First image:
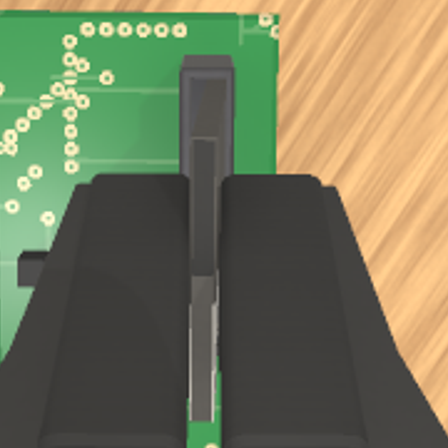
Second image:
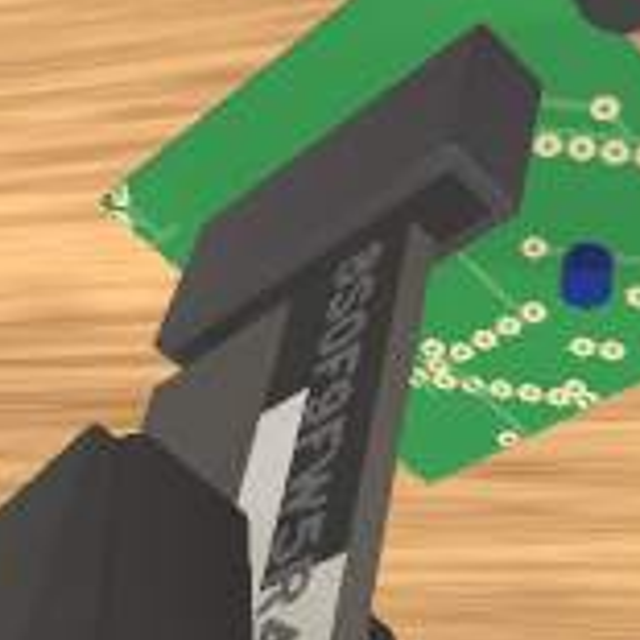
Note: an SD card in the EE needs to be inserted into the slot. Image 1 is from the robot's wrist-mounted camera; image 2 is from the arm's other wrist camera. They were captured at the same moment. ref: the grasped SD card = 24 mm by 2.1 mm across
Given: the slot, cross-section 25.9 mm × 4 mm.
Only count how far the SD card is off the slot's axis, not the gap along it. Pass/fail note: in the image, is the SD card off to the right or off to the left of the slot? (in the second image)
Off to the left

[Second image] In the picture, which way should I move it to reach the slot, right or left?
right

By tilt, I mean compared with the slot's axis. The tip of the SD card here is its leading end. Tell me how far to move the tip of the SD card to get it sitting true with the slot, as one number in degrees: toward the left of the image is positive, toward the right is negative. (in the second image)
-2.3°

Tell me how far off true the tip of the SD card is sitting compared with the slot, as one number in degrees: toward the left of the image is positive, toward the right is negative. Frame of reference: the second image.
2.3°

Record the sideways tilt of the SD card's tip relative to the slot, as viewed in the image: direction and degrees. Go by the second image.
Left, 2.3°
